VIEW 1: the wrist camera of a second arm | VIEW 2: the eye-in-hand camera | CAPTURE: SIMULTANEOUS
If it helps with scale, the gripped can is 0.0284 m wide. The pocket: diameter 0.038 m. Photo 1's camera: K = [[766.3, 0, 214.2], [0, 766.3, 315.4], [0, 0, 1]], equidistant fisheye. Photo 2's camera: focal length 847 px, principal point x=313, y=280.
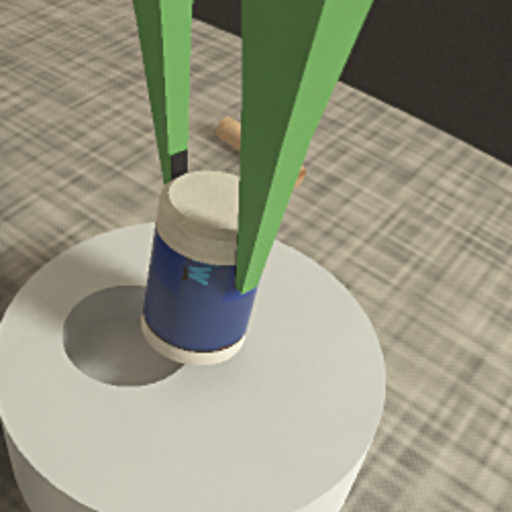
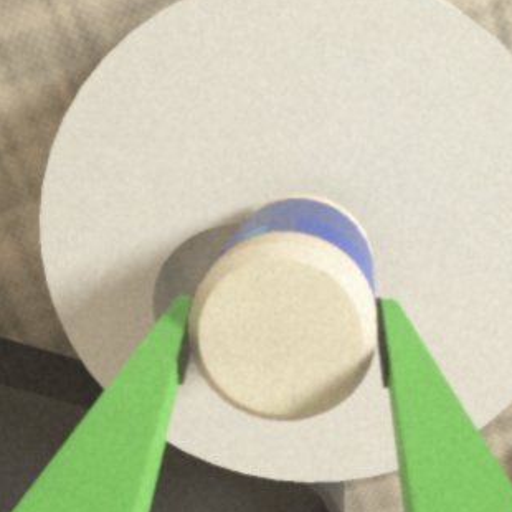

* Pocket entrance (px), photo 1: x=128, y=333
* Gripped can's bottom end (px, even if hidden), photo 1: x=192, y=332
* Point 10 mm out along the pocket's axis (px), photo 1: x=128, y=309
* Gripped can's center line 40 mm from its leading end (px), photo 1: x=216, y=213
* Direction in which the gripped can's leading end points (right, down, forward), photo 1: [-0.17, 0.73, 0.66]
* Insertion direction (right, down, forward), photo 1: [-0.08, 0.67, 0.74]
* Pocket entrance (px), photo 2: x=242, y=309
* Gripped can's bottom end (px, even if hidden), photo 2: x=301, y=263
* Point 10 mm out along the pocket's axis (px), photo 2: x=237, y=330
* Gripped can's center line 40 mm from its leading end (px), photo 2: x=283, y=328
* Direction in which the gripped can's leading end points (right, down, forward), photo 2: [0.05, -0.27, 0.96]
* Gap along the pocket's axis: 5.8 mm
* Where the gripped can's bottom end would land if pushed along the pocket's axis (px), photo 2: x=302, y=252
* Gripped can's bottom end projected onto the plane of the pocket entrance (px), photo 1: x=190, y=346
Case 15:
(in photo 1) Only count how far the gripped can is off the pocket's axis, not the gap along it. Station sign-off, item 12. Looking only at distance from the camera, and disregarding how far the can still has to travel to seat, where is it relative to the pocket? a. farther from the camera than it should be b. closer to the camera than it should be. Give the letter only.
b
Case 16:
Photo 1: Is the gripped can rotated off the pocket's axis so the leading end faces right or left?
Left
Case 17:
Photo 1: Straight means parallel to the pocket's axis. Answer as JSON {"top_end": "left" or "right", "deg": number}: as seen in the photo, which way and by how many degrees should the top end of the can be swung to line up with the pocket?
{"top_end": "left", "deg": 5}
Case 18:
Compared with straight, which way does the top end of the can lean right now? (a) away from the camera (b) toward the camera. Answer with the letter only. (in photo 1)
a
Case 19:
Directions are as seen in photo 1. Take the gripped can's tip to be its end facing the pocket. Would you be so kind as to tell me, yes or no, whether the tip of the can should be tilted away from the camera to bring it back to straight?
Yes
